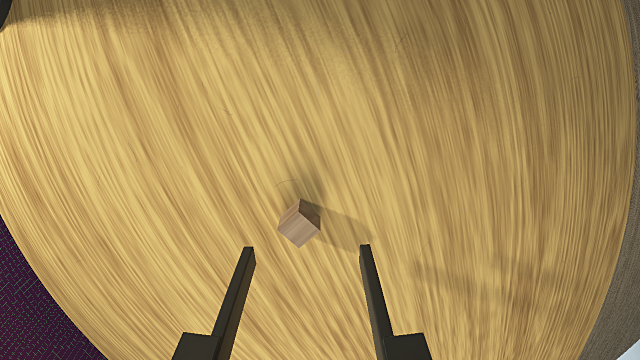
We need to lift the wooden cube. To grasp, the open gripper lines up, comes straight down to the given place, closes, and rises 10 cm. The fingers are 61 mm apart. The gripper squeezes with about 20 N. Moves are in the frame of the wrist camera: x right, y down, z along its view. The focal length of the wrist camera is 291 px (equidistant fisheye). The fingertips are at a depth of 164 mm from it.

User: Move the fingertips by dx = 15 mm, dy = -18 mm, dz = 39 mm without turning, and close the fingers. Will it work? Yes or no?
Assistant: No
